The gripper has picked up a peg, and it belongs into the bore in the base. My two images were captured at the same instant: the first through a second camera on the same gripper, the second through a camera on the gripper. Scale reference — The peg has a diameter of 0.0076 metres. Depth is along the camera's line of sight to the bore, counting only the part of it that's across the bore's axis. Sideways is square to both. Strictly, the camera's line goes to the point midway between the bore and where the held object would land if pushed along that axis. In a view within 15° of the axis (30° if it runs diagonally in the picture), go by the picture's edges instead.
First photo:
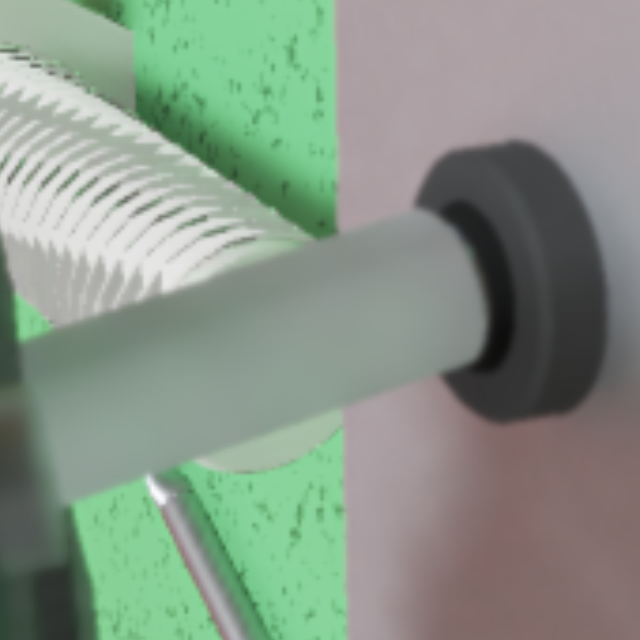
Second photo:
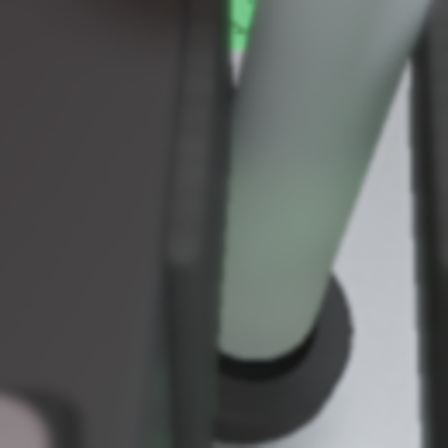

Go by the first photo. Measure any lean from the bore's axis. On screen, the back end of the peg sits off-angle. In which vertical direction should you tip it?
Up
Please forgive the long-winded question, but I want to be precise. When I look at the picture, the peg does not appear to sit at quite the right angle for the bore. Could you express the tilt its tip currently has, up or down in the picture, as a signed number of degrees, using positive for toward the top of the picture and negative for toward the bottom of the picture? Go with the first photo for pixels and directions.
+9°
